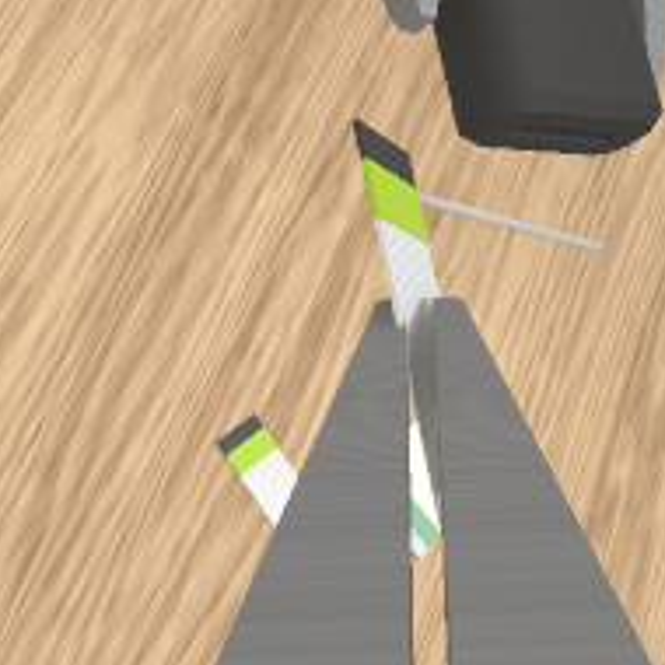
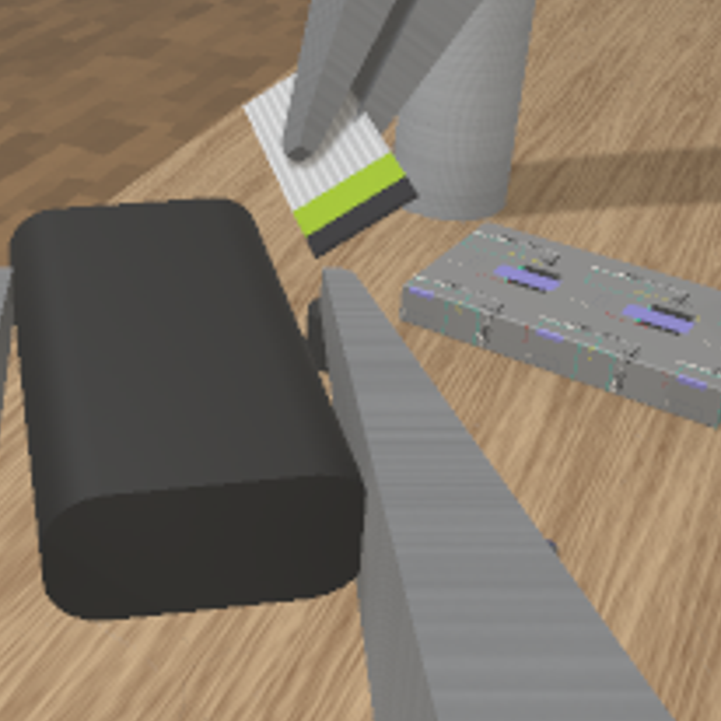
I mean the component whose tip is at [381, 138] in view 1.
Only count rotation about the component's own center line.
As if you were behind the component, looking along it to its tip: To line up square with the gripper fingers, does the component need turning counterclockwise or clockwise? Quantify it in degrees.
22° clockwise
